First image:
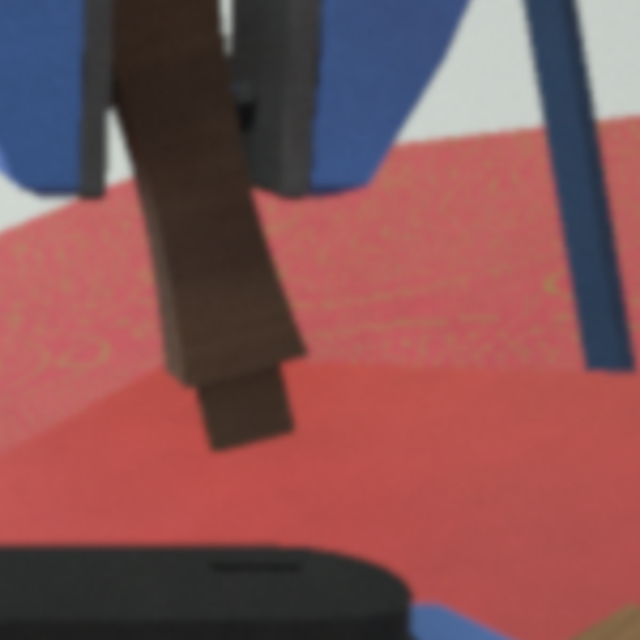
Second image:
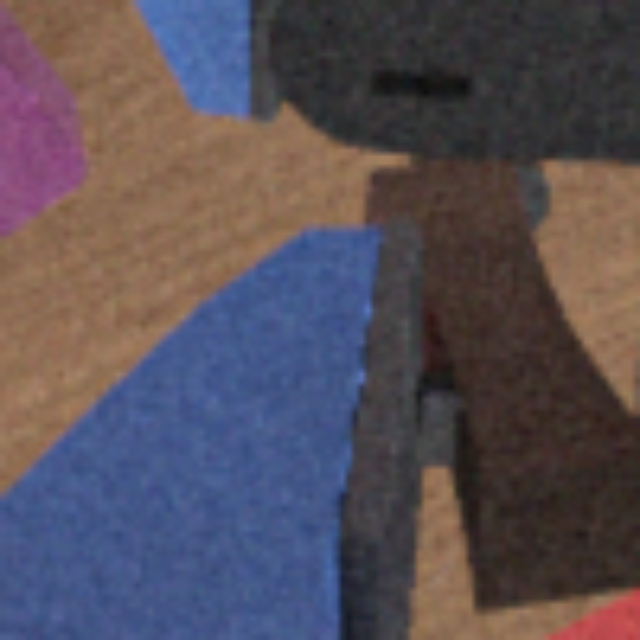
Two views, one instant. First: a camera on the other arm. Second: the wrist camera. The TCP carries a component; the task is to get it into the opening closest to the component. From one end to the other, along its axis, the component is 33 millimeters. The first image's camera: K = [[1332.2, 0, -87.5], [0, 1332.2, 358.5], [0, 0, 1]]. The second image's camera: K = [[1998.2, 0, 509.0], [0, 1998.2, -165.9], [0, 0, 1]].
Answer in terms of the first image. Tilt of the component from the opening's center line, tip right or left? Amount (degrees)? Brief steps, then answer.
Tip at (253, 441)
30 mm back along its center line: (153, 29)
If it were straight, that would be at (274, 11)
The difference has a component of 119.0 px left
At about 15.01 px/mm, that's 119.0 / 15.01 = 7.9 mm
Its back end leans asin(7.9 / 30) = 15° that way, so its tip points right
Answer: right, 15 degrees
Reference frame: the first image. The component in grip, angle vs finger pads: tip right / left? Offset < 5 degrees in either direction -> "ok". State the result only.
right
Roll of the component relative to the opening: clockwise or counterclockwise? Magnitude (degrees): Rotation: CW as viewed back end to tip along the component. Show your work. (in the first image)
Across its tip, its midline runs from (211, 452) to (295, 430)
Matched to the opening, that would run from (211, 452) to (295, 430)
So it's rolled about 0°
Answer: 0 degrees
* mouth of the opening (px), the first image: (255, 566)
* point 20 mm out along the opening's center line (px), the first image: (269, 292)
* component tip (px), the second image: (416, 172)
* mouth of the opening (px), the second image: (421, 85)
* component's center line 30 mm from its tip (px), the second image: (552, 491)
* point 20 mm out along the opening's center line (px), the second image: (403, 247)
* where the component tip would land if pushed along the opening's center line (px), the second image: (424, 104)
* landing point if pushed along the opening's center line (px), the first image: (247, 560)
